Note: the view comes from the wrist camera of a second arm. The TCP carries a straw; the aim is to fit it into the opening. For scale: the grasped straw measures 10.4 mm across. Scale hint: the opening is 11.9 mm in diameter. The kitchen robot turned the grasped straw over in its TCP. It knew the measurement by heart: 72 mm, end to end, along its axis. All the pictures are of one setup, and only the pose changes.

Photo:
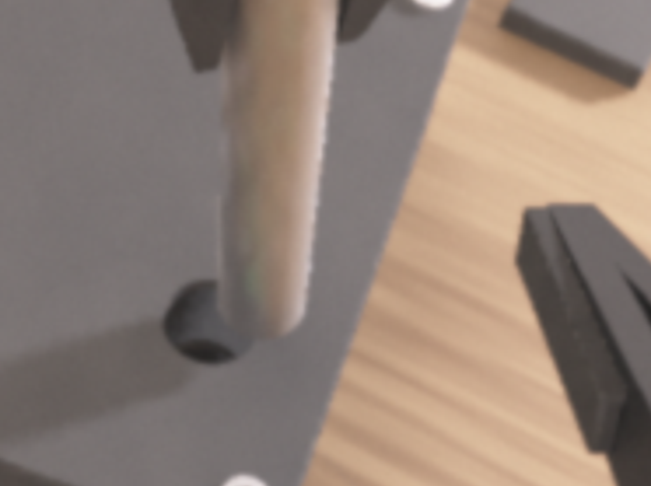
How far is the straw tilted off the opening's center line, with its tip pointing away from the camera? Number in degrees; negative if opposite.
1.2
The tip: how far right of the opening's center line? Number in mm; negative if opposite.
5.6
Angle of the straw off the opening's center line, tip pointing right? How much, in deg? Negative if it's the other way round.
4.0
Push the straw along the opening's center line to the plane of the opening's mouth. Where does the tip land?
(256, 324)
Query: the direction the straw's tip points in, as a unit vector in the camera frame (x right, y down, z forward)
[0.08, 0.51, 0.86]

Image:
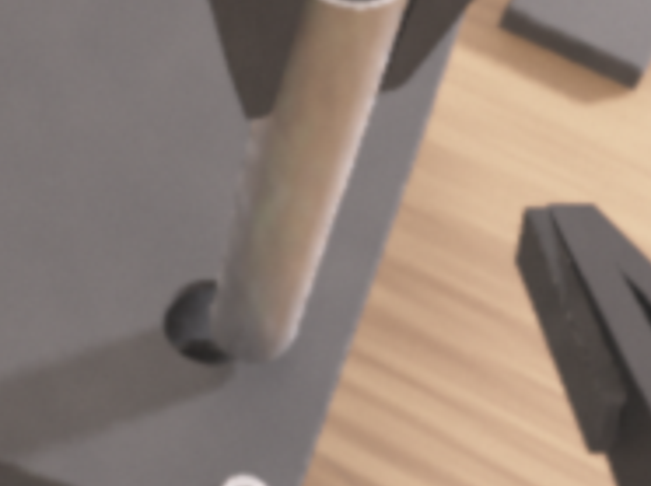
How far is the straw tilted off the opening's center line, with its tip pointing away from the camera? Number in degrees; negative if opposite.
2.5
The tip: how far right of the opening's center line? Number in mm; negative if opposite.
5.0
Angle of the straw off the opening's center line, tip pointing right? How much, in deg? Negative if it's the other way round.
-1.5
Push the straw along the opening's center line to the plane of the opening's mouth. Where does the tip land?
(249, 337)
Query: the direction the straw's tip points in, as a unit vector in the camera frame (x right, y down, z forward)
[-0.01, 0.47, 0.88]
